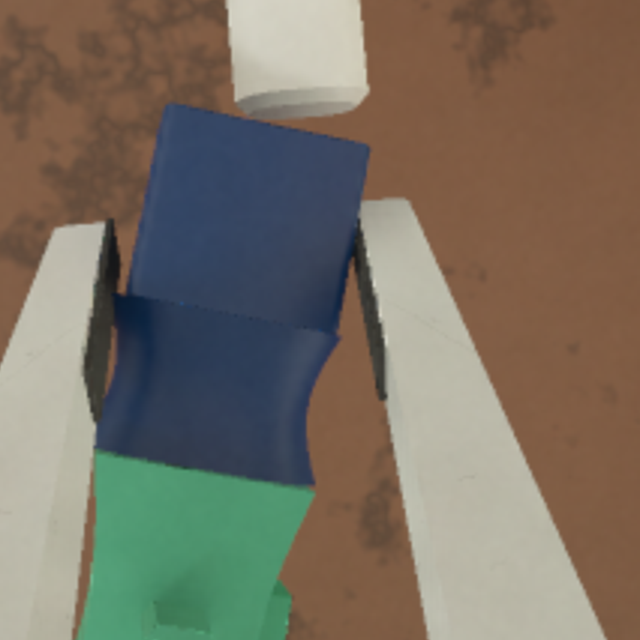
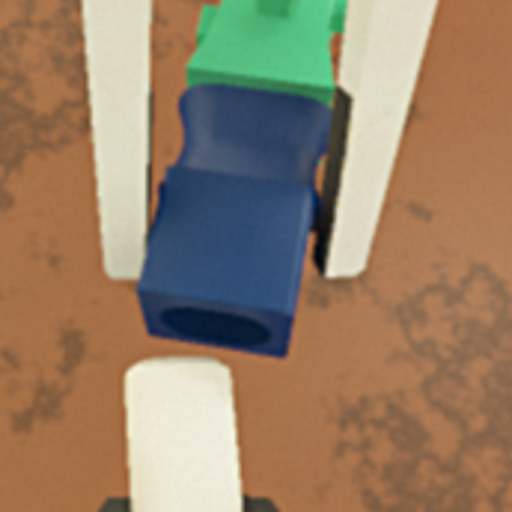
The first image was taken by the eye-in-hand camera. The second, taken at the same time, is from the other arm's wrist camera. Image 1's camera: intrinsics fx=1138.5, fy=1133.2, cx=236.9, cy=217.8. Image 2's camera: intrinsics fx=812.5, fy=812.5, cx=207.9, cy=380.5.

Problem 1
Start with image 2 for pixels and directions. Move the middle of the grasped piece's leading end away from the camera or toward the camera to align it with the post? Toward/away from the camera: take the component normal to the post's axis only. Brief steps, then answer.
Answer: Image 2: leading end at (215, 327), post at (177, 366)
Image 1: leading end at (259, 137), post at (302, 110)
Let g be the gap along the axis, d the offset away from image 2's camera, and s the offset to the right in image 2
s ≈ 6.4 mm
In image 2 it looks 5.7 mm out along the axis: 0.95 g - 0.32 d + 0.01 s = 5.7
In image 1 it looks 2.6 mm out along the axis: 0.98 g + 0.2 d - 0.04 s = 2.6
Solving: g = 4.1 mm, d = -5.6 mm
Final answer: away

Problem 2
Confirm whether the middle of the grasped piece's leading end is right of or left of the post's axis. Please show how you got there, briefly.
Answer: Leading end at (215, 327), post at (177, 366)
Gap along the axis ≈ 4.1 mm
Pushed straight on, it lands at (217, 351)
Its miss has a component of 41.1 px right
Scale that way ≈ 6.39 px/mm
Offset = 41.1 / 6.39 = 6.4 mm
Final answer: right

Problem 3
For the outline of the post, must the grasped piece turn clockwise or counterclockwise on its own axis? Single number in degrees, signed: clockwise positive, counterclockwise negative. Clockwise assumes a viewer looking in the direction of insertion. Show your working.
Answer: Across its leading end, its midline runs from (141, 314) to (290, 339)
Matched to the post, that would run from (140, 309) to (288, 344)
So it's rolled about 9° clockwise
Final answer: -9

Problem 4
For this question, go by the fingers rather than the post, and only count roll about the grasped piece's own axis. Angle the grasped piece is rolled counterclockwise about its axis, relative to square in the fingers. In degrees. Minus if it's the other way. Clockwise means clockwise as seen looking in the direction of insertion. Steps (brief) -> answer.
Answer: Across its leading end, its midline runs from (141, 314) to (290, 339)
Square in the fingers, that would run from (140, 309) to (288, 344)
So it's rolled about 9° clockwise
Final answer: -9

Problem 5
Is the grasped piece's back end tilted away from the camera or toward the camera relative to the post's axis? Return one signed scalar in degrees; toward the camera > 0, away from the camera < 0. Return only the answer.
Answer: -1

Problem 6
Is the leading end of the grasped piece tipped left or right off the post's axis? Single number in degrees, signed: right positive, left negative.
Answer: -15

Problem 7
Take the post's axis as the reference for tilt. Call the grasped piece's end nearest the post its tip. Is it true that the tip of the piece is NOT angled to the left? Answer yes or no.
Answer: no
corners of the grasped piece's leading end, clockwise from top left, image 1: (166, 100), (374, 144), (339, 168), (157, 130)
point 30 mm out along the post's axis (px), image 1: (323, 352)
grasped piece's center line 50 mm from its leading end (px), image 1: (178, 562)
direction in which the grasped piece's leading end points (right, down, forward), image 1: [0.19, -0.98, 0.12]
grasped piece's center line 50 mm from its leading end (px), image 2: (268, 65)
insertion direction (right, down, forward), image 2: [0.08, 0.95, -0.30]
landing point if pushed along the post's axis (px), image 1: (256, 103)
